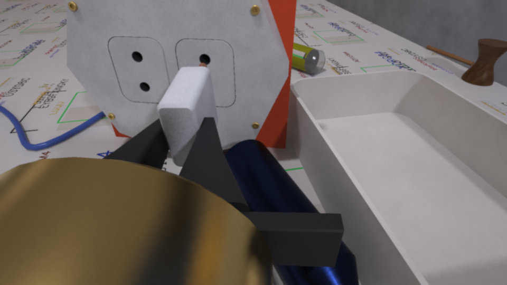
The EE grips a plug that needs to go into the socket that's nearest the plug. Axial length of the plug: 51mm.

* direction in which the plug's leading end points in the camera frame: [0.07, -0.64, 0.77]
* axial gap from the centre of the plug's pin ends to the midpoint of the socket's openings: 10 mm
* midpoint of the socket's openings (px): [206, 75]
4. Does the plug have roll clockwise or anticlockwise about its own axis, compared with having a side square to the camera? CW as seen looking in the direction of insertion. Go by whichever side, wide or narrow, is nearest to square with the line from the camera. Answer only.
anticlockwise
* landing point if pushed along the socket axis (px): [210, 75]
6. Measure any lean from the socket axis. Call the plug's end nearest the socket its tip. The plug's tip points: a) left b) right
a
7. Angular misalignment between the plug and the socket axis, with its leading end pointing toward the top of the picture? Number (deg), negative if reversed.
3
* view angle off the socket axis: 28 degrees
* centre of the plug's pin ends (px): [206, 82]
